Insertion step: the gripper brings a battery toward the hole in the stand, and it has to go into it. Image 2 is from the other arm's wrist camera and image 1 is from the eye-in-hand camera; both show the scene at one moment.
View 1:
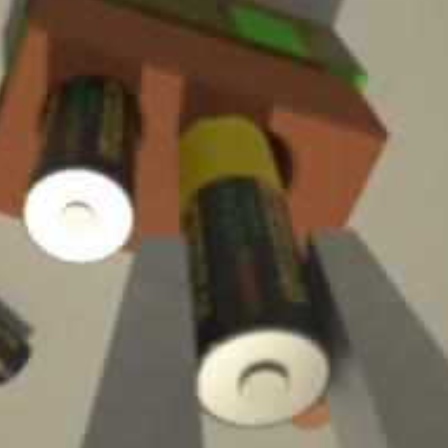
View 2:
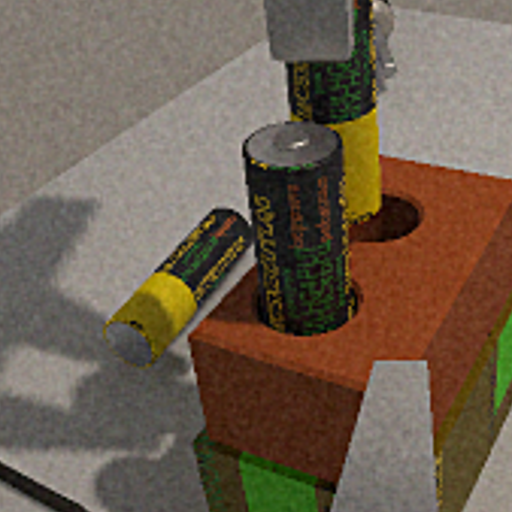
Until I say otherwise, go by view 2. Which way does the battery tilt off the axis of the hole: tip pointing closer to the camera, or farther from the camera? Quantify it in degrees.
1 degree farther
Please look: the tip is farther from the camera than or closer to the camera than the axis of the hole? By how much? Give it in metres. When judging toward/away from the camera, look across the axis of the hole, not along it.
0.0048 m closer
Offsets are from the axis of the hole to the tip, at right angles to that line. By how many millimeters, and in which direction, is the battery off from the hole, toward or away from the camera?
4.8 mm toward the camera
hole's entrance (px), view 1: (246, 172)
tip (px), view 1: (222, 156)
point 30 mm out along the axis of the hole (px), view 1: (266, 252)
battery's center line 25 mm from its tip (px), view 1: (234, 221)
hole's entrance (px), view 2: (375, 213)
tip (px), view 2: (339, 204)
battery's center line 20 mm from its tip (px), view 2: (334, 124)
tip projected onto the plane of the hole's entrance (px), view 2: (340, 227)
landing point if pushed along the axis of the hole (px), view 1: (219, 142)
